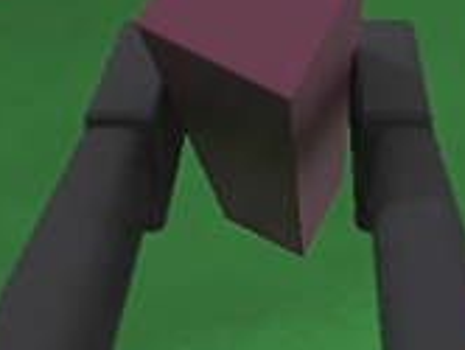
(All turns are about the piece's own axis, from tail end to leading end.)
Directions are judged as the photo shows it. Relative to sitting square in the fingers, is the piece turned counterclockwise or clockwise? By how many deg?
Clockwise, 27 deg

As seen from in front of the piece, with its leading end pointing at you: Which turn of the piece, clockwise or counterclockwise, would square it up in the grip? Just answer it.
Clockwise

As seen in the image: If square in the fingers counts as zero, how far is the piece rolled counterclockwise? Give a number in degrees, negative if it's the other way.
-27

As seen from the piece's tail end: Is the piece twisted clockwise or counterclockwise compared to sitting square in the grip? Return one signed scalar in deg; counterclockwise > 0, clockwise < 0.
-27

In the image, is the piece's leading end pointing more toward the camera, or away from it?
Away
